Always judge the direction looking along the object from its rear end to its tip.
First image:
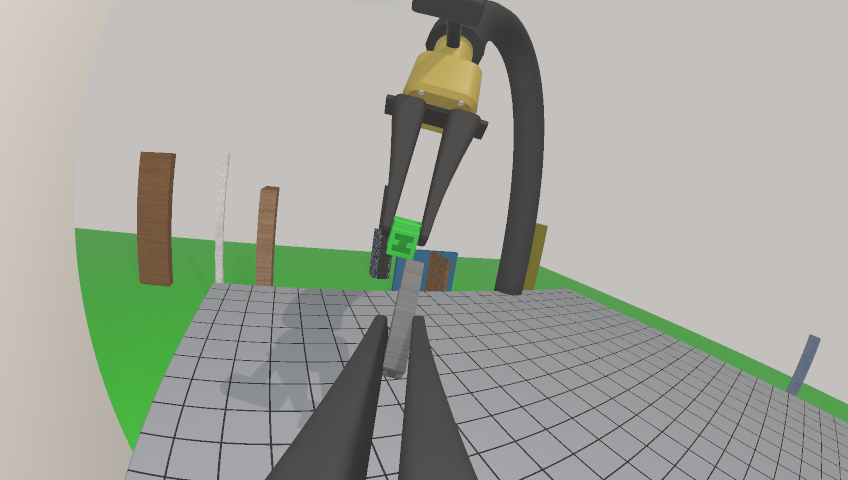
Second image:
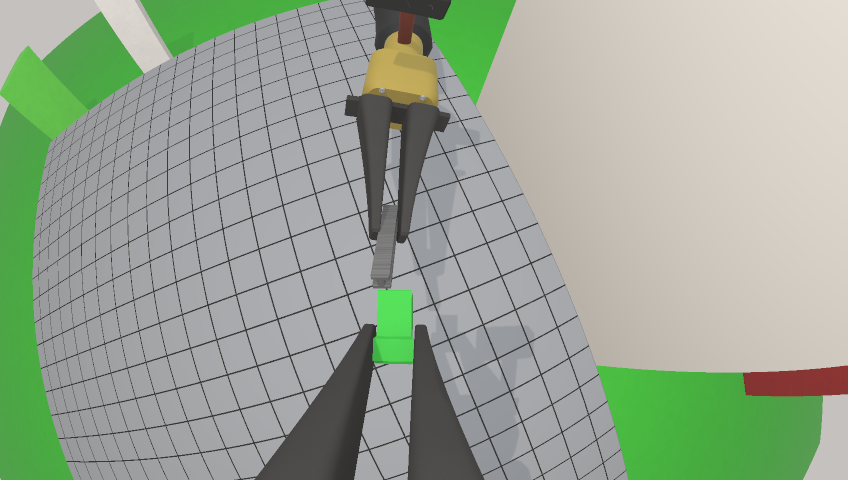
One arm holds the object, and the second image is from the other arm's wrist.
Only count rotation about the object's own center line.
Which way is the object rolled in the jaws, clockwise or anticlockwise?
clockwise

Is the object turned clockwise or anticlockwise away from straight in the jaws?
clockwise
